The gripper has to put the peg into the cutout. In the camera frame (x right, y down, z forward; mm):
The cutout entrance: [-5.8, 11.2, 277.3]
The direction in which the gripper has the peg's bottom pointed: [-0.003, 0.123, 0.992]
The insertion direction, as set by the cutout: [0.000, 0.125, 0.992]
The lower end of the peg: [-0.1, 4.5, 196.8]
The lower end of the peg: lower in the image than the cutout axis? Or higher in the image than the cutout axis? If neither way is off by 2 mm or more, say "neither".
lower
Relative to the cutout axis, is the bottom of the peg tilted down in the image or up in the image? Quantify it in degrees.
0°
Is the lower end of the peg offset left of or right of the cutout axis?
right
